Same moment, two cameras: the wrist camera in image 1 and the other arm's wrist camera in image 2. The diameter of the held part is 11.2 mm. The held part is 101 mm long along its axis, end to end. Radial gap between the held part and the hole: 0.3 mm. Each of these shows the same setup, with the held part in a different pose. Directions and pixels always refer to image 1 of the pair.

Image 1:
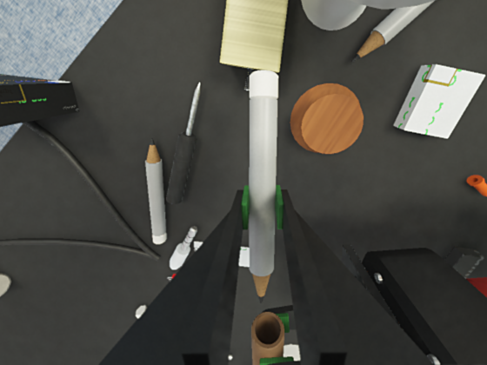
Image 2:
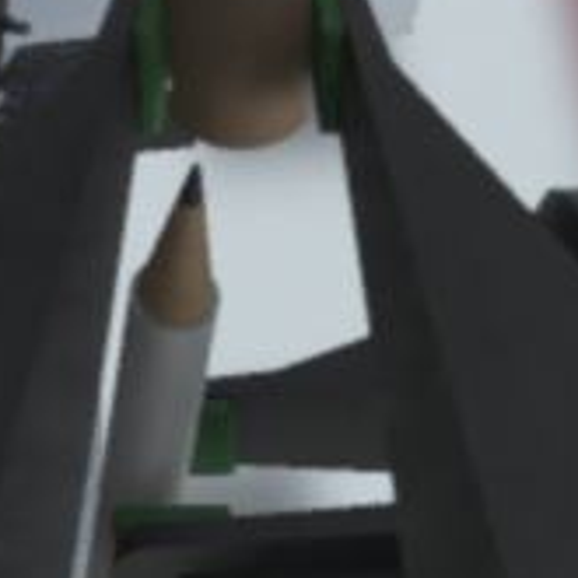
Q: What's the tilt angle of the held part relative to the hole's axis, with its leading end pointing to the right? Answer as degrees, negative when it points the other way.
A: -1
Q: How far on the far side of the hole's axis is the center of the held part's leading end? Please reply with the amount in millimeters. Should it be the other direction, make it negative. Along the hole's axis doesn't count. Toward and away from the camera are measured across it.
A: +5
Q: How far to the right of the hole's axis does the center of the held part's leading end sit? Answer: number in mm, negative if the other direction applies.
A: -3
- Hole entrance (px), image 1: (267, 328)
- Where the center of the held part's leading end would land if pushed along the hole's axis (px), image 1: (261, 316)
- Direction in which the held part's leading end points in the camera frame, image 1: [-0.01, 0.99, 0.14]

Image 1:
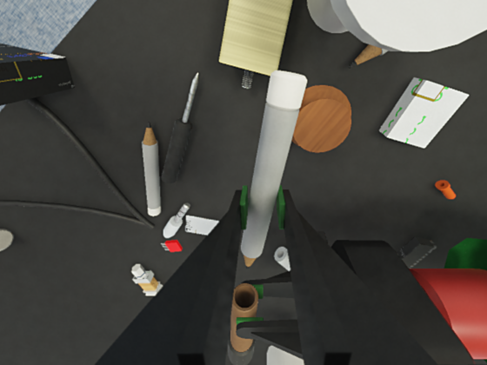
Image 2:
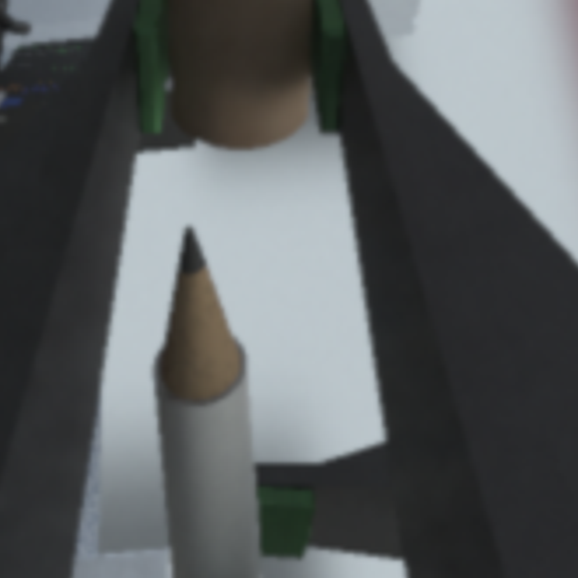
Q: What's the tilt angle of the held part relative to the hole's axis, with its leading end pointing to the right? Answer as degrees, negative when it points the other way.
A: -5
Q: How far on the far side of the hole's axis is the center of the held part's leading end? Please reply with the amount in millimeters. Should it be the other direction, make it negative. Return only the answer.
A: +6
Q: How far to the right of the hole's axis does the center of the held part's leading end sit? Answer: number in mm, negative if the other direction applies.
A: 0
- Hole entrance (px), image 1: (244, 296)
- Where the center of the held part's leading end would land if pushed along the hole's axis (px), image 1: (245, 285)
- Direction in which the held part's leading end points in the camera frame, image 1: [-0.16, 0.86, 0.48]

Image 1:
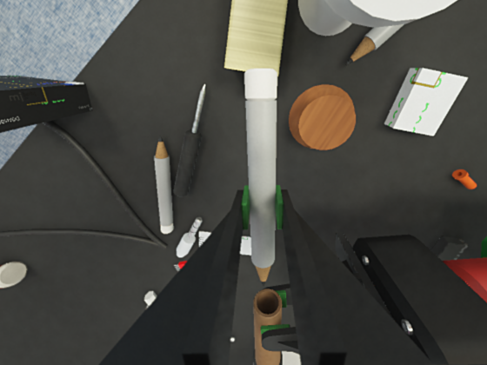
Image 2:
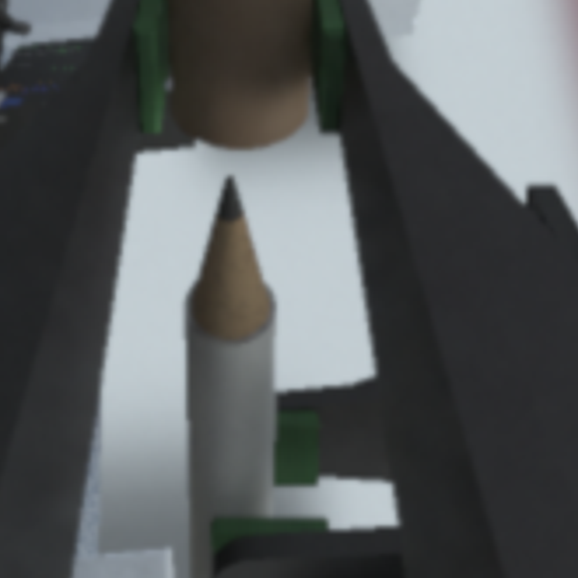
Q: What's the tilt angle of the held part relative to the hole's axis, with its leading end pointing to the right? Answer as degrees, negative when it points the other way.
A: 0
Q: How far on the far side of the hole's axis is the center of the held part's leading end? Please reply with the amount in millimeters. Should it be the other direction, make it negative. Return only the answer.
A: +1
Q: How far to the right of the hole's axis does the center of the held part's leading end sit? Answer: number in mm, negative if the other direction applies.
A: -2
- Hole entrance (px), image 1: (267, 302)
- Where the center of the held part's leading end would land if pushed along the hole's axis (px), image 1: (263, 300)
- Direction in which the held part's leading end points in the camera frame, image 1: [0.01, 0.95, 0.32]

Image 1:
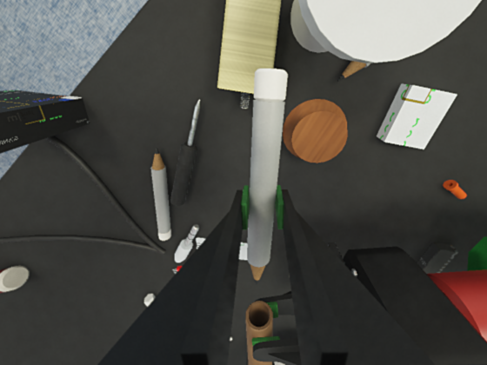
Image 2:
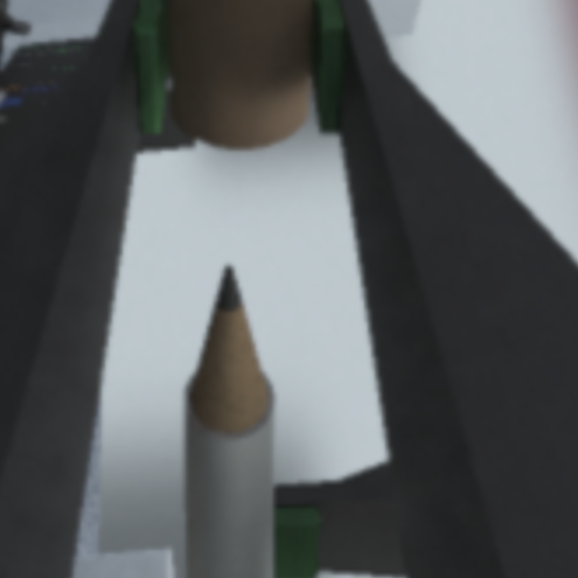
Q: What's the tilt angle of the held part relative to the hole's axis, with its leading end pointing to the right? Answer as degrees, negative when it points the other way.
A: -4
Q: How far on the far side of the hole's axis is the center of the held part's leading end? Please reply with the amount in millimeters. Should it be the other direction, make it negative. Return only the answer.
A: +1
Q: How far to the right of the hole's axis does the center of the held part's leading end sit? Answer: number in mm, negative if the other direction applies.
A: -1
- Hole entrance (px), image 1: (259, 314)
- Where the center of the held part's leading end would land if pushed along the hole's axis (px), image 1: (257, 312)
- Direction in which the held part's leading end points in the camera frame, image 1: [-0.06, 0.94, 0.33]

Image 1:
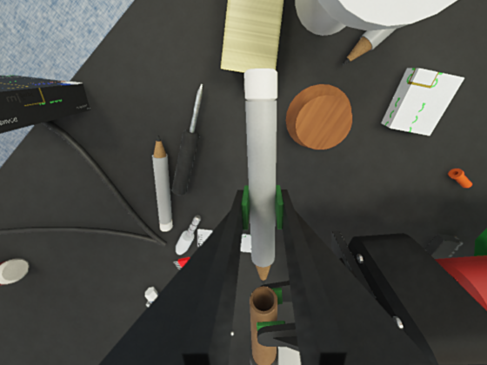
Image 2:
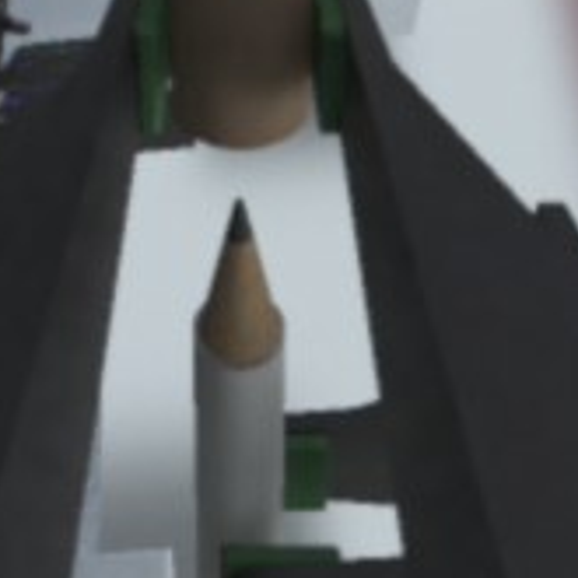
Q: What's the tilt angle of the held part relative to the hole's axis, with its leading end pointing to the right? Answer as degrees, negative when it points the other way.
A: 0
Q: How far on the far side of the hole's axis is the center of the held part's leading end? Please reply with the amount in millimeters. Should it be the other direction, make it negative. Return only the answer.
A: 0
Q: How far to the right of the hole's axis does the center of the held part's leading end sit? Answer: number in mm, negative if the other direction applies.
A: 0
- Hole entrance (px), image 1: (263, 299)
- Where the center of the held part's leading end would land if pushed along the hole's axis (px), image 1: (263, 299)
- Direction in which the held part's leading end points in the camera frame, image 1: [0.01, 0.94, 0.33]

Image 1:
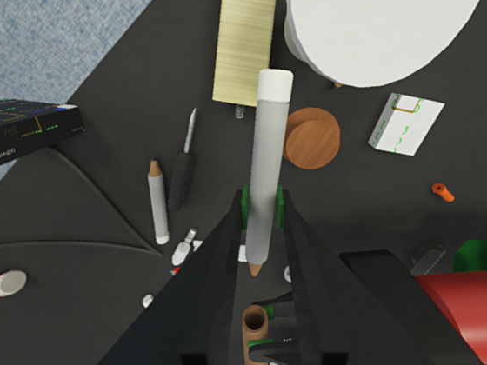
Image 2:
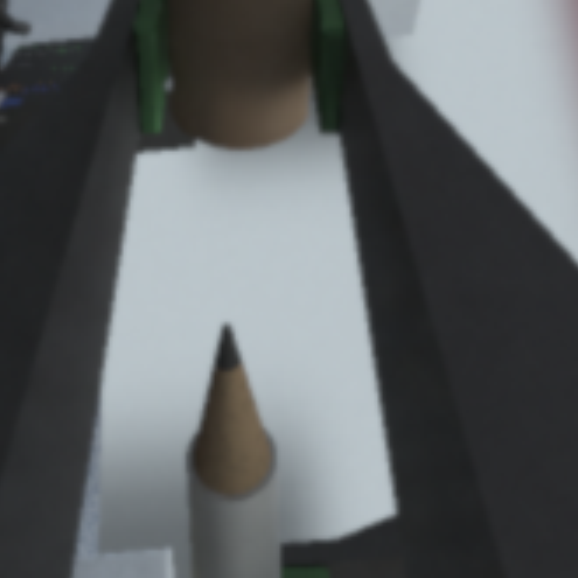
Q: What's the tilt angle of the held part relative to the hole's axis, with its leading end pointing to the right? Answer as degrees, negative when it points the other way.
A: -6
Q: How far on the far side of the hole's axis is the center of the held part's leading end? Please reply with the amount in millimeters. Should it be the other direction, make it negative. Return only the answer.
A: +1
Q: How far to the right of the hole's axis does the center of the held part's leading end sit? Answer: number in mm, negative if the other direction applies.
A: 0
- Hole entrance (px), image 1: (254, 318)
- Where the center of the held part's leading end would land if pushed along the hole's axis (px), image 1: (254, 315)
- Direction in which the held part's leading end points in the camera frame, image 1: [-0.09, 0.92, 0.38]
